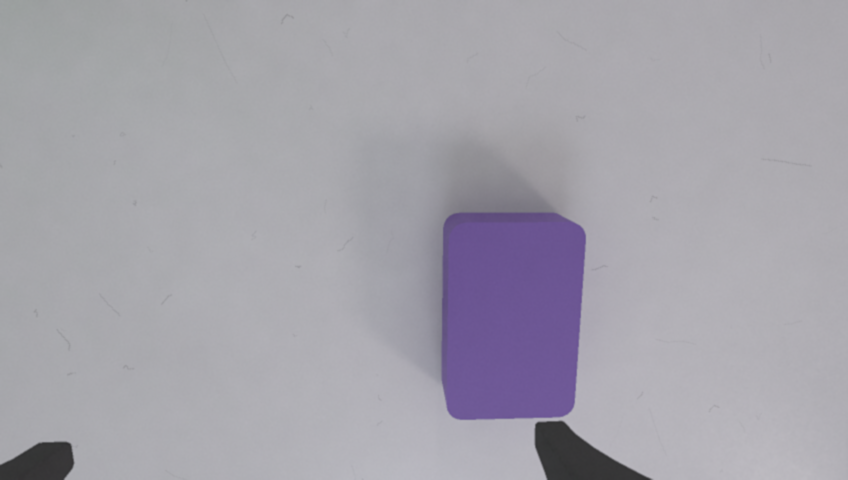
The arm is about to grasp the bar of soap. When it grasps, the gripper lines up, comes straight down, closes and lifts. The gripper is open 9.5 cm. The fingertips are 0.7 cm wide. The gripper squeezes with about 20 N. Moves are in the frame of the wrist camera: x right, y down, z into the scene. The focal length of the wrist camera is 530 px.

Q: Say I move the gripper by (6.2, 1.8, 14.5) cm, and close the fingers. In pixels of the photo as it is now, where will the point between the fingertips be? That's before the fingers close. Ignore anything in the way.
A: (502, 365)

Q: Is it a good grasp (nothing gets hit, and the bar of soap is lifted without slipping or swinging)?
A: Yes

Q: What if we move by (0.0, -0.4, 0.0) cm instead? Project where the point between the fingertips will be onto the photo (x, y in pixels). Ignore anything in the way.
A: (308, 425)

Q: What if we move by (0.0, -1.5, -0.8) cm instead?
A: (300, 382)

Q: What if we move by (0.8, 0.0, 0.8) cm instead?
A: (354, 429)

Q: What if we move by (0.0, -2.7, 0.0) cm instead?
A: (308, 316)

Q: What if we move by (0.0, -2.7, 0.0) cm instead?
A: (308, 313)

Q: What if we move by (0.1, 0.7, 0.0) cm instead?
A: (312, 478)

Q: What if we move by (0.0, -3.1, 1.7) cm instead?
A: (324, 287)
